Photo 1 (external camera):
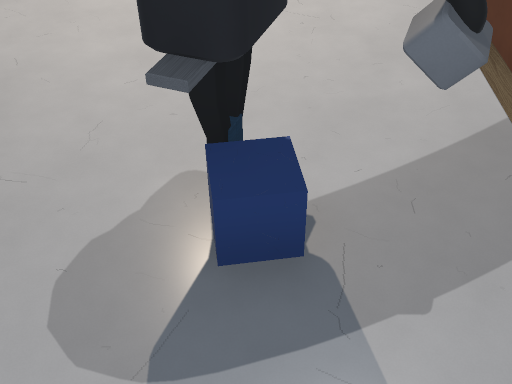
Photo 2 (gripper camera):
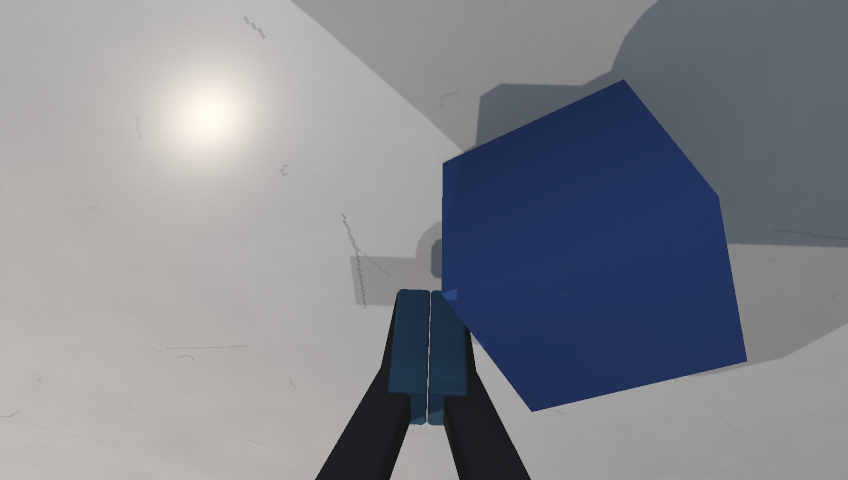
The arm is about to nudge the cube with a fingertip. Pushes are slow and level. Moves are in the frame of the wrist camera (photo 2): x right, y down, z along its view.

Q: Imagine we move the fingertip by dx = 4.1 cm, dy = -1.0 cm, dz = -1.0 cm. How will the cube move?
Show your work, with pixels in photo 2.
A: The push goes from (430, 307) to (588, 275).
In photo 2, it goes mostly right.
The center of mass is at (576, 250). Projected to the push's height, it's at (568, 227).
The push's line passes below the center of mass.
Pushing right, below the center of mass, turns it counterclockwise.
Answer: It slides, and turns counterclockwise by about 50° (seen from above).
